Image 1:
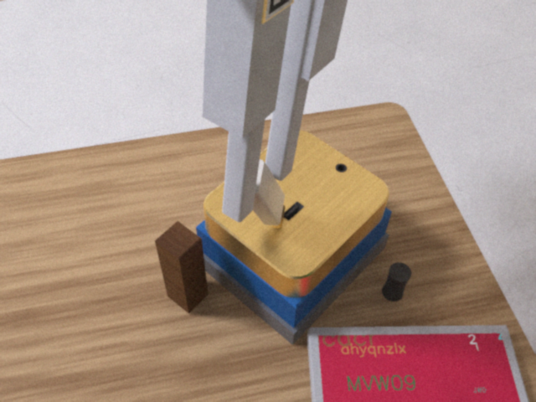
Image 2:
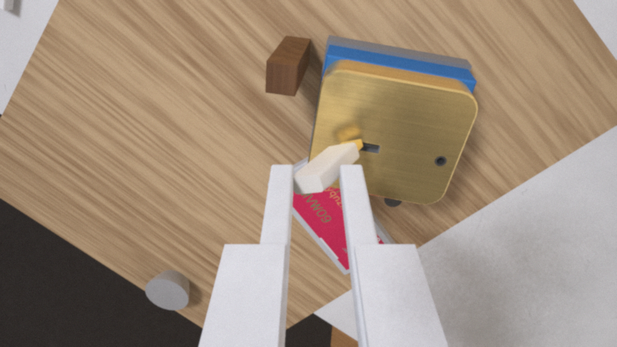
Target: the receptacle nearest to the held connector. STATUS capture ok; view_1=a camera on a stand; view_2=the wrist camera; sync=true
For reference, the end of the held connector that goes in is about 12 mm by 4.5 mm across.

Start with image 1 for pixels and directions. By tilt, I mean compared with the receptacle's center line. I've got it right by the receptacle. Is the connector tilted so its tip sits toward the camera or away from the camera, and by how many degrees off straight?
Tip away from the camera, 17°

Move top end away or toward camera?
away

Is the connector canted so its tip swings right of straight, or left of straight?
Right

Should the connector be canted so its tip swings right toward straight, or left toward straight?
Left

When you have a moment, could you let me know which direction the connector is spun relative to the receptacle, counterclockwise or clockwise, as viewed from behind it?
Counterclockwise

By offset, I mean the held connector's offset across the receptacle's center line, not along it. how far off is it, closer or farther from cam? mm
closer, 6.4 mm

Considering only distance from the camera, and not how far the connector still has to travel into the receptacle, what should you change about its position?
Move it farther from the camera

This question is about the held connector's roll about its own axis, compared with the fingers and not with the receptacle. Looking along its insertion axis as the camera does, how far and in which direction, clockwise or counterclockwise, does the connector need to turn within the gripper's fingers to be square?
It needs to turn 21° clockwise in the fingers.

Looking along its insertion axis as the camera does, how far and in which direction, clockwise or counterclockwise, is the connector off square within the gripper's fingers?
It's 21° counterclockwise off square in the fingers.

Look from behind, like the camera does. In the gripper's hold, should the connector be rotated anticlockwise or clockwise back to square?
It should be rotated clockwise by 21 degrees.

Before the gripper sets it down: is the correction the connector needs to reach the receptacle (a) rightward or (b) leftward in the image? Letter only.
a

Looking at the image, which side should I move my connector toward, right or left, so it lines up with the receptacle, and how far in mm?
Right, 6.7 mm
